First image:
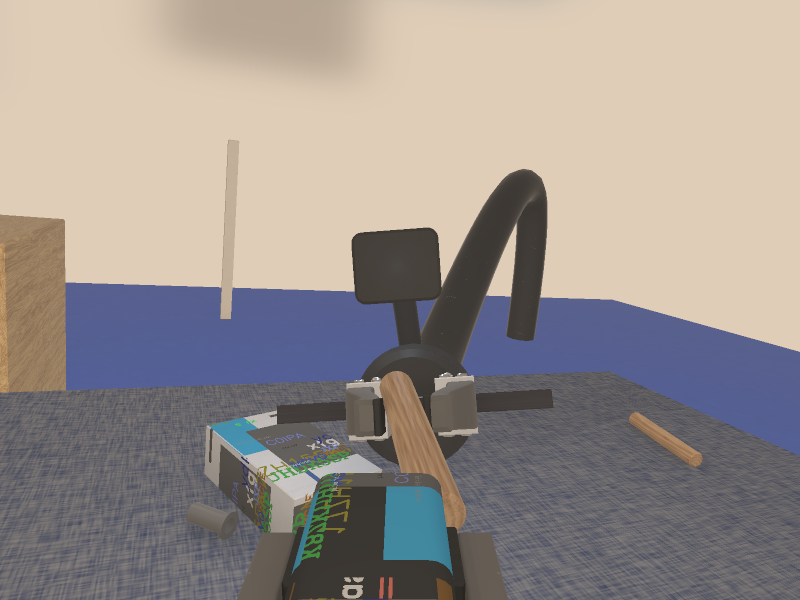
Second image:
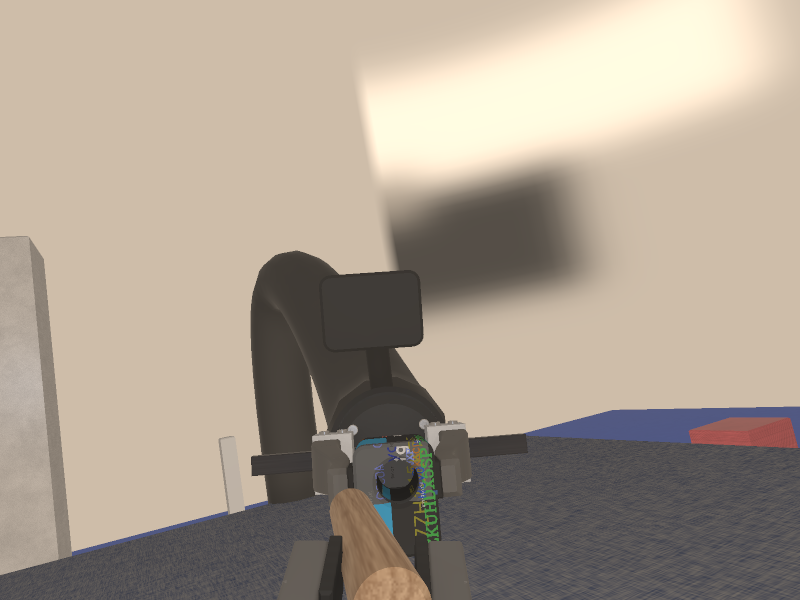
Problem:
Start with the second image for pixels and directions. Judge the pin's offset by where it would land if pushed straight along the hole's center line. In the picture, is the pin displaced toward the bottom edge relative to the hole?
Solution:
Yes
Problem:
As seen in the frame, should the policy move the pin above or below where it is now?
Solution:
Above
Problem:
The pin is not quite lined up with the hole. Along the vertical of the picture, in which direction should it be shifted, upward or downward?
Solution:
Upward
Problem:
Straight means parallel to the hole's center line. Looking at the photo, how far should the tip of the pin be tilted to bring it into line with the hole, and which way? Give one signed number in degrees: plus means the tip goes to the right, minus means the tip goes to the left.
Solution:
8°
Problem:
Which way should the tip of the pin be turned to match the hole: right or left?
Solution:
Right
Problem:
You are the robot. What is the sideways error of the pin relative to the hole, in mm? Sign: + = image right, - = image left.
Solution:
-13.5 mm
